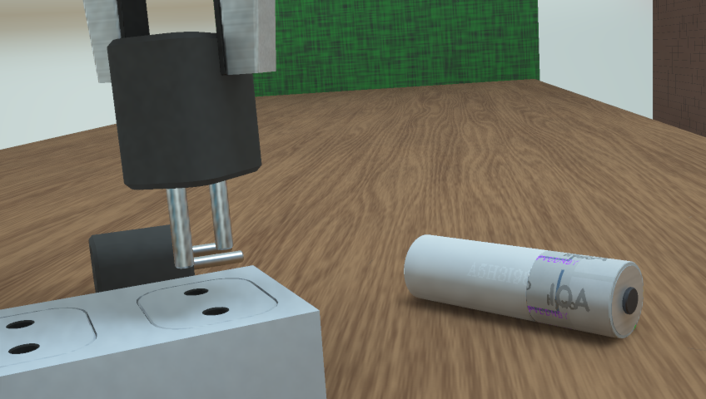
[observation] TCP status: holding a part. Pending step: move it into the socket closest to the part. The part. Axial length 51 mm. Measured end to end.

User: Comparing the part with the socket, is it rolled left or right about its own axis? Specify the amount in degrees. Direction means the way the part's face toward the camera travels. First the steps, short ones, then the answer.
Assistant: Across its bottom, its midline runs from [198, 257] to [213, 257]
Matched to the socket, that would run from [197, 258] to [214, 255]
So it's rolled about 43° left
So: 43 degrees left
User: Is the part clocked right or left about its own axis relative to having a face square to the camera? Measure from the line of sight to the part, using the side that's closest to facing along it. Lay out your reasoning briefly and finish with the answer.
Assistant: Across its bottom, its midline runs from [198, 257] to [213, 257]
Square to the camera, that would run from [196, 258] to [214, 256]
So it's rolled about 30° left
So: Left
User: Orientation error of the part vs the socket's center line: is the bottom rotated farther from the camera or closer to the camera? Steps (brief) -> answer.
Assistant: If it were straight, the part would be seen about 77° from end-on
It's seen about 79° from end-on
Its rear end leans 79 - 77 = 2° farther from the camera, so its bottom points closer to the camera
So: Closer
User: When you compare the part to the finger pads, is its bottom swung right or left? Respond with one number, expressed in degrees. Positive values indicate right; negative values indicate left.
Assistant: 1
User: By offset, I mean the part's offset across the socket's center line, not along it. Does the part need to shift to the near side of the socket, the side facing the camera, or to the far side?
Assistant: far
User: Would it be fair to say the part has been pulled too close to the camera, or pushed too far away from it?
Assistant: pulled
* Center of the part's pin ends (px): [205, 257]
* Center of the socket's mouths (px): [205, 301]
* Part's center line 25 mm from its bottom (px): [193, 151]
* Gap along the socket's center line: 12.2 mm
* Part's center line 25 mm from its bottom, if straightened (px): [194, 152]
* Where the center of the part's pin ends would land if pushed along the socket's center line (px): [211, 306]
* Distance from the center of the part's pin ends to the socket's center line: 5.4 mm
